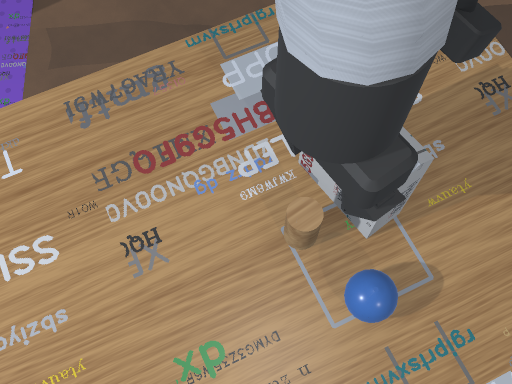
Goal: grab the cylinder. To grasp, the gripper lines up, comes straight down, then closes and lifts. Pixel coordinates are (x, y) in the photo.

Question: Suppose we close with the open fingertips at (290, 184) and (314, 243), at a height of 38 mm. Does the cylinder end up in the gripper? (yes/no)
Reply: yes
